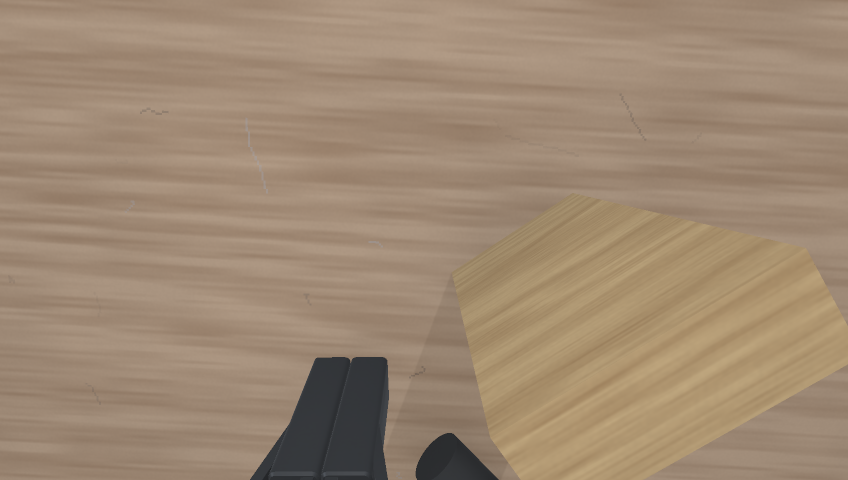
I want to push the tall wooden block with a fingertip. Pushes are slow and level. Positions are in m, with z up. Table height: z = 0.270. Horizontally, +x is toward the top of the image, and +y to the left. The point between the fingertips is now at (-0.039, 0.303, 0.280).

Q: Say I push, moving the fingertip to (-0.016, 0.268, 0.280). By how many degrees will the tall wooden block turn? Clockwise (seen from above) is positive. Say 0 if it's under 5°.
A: 0
